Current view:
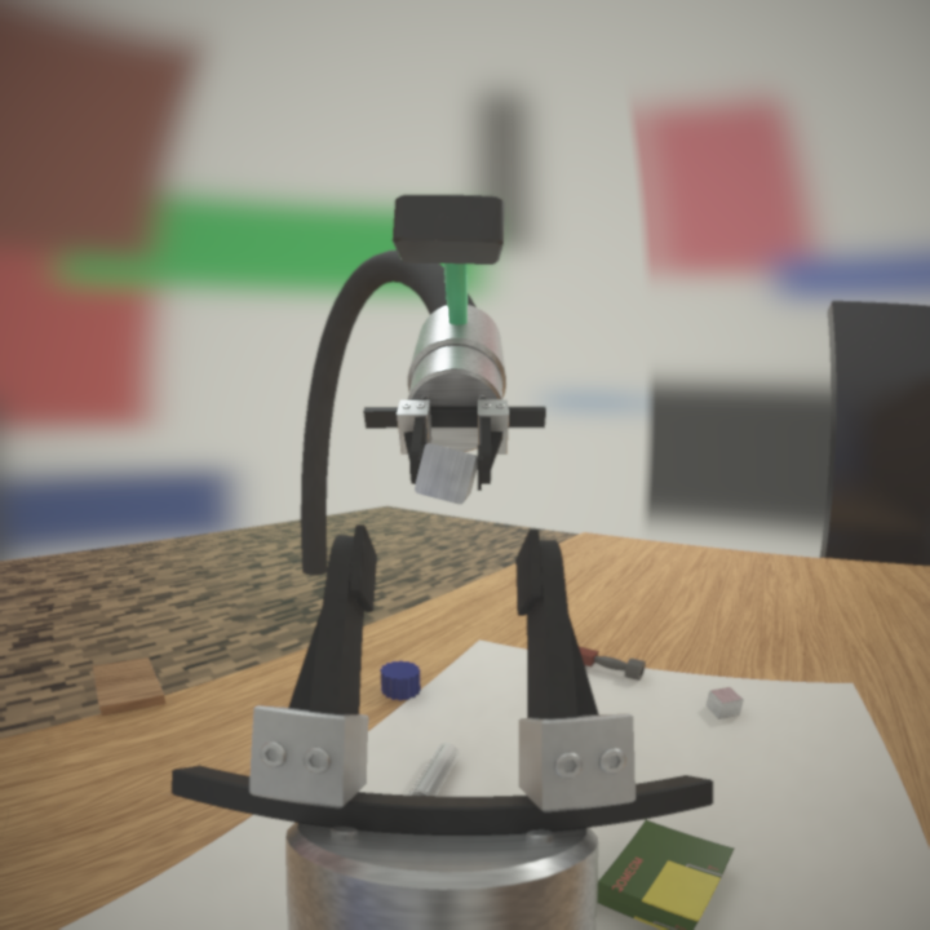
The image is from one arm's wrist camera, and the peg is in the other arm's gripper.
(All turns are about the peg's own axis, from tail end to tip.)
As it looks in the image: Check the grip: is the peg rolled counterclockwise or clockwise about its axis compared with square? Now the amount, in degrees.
14° clockwise
